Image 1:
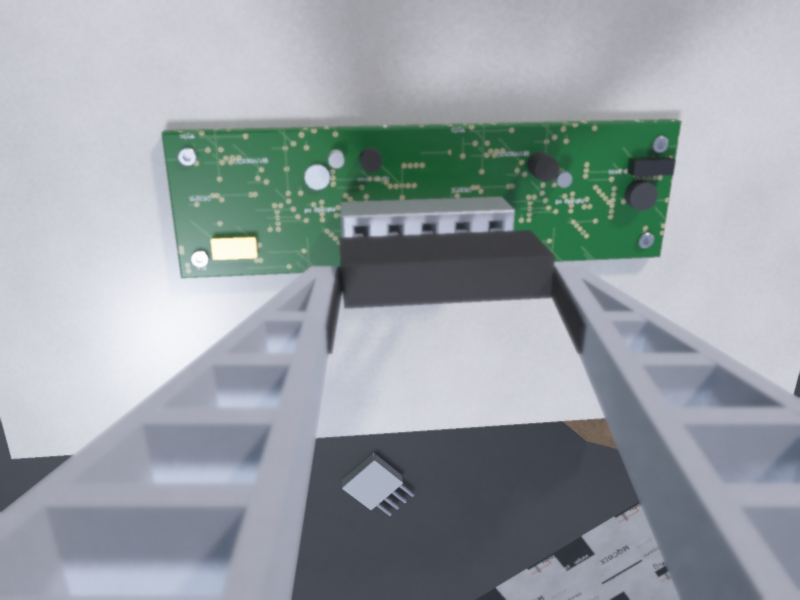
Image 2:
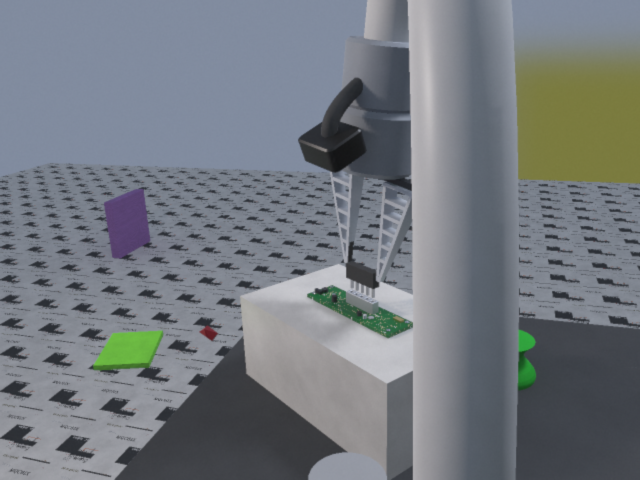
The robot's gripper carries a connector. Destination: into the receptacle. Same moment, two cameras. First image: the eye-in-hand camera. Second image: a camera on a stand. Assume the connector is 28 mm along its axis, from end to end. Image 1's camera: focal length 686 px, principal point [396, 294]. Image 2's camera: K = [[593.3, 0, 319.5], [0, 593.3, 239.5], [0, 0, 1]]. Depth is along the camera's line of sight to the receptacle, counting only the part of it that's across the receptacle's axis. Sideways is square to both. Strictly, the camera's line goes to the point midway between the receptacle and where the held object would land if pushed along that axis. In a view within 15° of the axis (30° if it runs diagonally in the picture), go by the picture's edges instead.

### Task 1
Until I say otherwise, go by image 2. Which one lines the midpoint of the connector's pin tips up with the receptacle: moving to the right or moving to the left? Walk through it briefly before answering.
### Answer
Leading end at [362, 292], receptacle at [361, 296]
Gap along the axis ≈ 4.1 mm
Pushed straight in, it lands at [362, 296]
Its miss has a component of 0.7 px to the right
Scale that way ≈ 0.98 px/mm
Offset = 0.7 / 0.98 = 0.7 mm
Final answer: left

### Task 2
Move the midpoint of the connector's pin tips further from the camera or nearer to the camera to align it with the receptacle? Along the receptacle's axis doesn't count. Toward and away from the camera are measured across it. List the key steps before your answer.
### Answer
Image 2: leading end at [362, 292], receptacle at [361, 296]
Image 1: leading end at [427, 236], receptacle at [429, 231]
Let g be the gap along the axis, d the offset away from image 2's camera, and s the offset to the right in image 2
s ≈ 0.8 mm
In image 2 it looks 3.3 mm out along the axis: 0.91 g + 0.41 d = 3.3
In image 1 it looks 0.8 mm out along the axis: 0.34 g + 0.88 d + 0.34 s = 0.8
Solving: g = 4.1 mm, d = -1.0 mm
Final answer: further

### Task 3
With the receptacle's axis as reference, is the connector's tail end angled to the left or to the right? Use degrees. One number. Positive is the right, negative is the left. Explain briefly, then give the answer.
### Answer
Leading end at [362, 292]
20 mm back along its center line: [362, 274]
If it were straight, that would be at [362, 274]
The difference has a component of 0.0 px to the right
At about 0.99 px/mm, that's 0.0 / 0.99 = 0.0 mm
Its tail end leans asin(0.0 / 20) = 0° that way
Final answer: 0

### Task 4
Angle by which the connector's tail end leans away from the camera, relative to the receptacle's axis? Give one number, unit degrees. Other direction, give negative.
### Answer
0
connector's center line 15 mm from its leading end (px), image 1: [438, 259]
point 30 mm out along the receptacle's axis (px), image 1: [454, 277]
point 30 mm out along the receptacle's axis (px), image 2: [361, 268]
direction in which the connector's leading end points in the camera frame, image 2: [0.03, 0.95, 0.32]
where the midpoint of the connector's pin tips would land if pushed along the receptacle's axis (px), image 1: [424, 230]
